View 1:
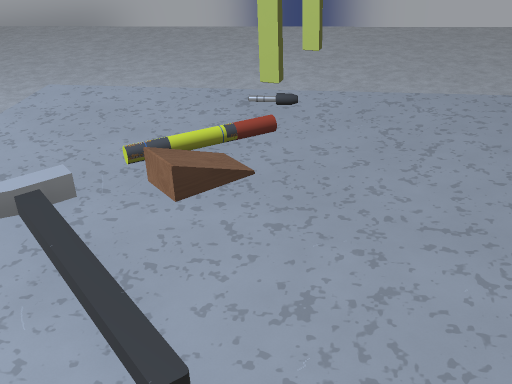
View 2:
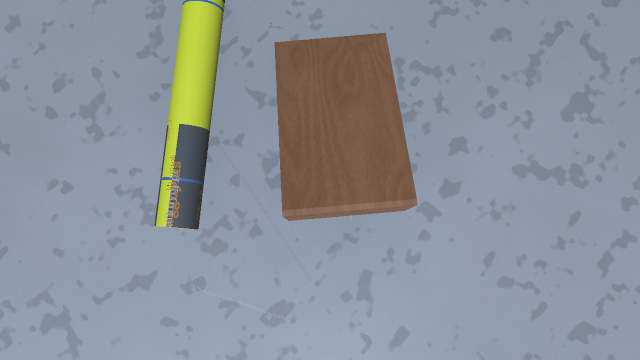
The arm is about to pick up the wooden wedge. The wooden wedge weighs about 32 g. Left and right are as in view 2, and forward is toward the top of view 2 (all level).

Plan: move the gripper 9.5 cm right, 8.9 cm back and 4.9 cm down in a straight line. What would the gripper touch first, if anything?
Nothing
